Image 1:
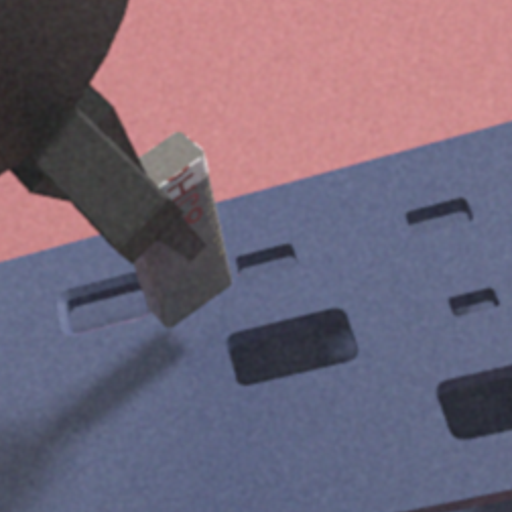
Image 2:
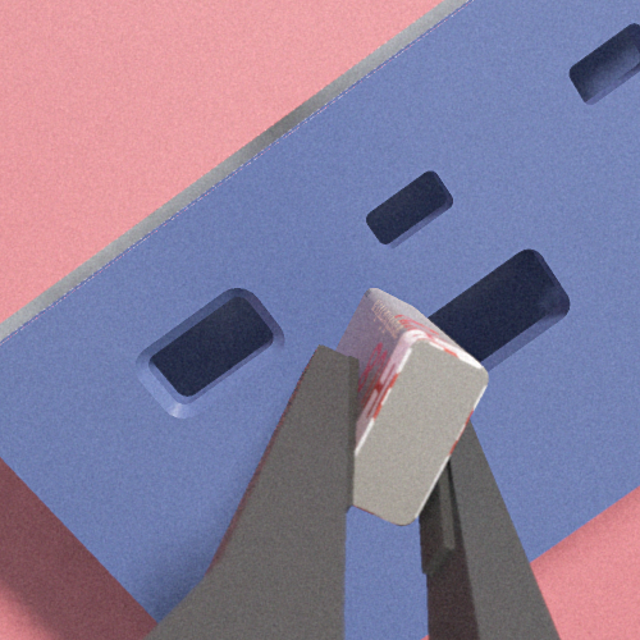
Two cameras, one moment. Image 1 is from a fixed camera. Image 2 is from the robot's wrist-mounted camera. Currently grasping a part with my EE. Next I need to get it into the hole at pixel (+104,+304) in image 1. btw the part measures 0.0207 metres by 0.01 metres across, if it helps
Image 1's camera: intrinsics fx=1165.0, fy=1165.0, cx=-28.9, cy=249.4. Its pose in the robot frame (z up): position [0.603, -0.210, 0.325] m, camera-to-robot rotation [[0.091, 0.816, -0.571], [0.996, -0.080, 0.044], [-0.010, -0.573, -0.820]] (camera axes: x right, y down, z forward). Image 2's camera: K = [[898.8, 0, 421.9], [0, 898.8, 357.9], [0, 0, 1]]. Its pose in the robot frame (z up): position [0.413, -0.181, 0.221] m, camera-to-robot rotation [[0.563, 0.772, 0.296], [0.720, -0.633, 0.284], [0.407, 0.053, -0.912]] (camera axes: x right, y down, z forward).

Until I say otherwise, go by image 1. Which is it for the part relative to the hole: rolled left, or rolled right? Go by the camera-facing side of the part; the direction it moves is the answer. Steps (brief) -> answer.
Across its leading end, its midline runs from (156, 318) to (222, 271)
Matched to the hole, that would run from (149, 304) to (231, 285)
So it's rolled about 27° right
Answer: right

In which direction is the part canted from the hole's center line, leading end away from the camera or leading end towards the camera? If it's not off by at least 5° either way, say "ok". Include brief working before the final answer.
If it were straight, the part would be seen about 31° from end-on
It's seen about 34° from end-on
Its rear end leans 34 - 31 = 3° away from the camera, so its leading end points towards the camera
Answer: ok

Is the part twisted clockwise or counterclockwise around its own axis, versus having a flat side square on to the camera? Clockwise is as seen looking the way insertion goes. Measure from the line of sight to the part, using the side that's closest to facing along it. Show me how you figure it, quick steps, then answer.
Across its leading end, its midline runs from (156, 318) to (222, 271)
Square to the camera, that would run from (149, 305) to (230, 284)
So it's rolled about 25° counterclockwise
Answer: counterclockwise

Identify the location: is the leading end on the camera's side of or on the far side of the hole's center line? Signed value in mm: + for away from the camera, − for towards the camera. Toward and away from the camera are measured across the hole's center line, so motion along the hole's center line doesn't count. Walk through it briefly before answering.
Image 1: leading end at (189, 294), hole at (104, 304)
Image 2: leading end at (367, 352), hole at (210, 354)
Let g be the gap along the axis, d the offset away from image 1's camera, and s the offset to the right in image 1
s ≈ 21.1 mm
In image 1 it looks -7.4 mm out along the axis: 0.54 g + 0.84 d - 0.05 s = -7.4
In image 2 it looks 24.4 mm across the axis (right is positive): -0.9 d + 0.43 s = 24.4
Solving: g = 14.7 mm, d = -17.0 mm
Answer: -17.0

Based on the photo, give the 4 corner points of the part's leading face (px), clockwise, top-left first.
(144, 305), (210, 259), (235, 283), (168, 331)

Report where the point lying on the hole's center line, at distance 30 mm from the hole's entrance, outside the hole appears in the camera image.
(74, 246)

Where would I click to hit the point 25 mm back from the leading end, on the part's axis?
(174, 236)

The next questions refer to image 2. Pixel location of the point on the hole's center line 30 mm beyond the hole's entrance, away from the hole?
(195, 405)

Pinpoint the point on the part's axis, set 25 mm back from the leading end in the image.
(385, 384)

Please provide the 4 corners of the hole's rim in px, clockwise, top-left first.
(141, 365), (240, 293), (278, 342), (181, 412)

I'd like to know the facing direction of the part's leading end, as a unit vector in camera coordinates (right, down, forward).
[-0.16, -0.19, 0.97]

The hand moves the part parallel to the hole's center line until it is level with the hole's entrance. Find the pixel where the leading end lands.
(359, 332)

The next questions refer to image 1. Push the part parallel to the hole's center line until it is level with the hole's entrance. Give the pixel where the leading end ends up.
(200, 322)
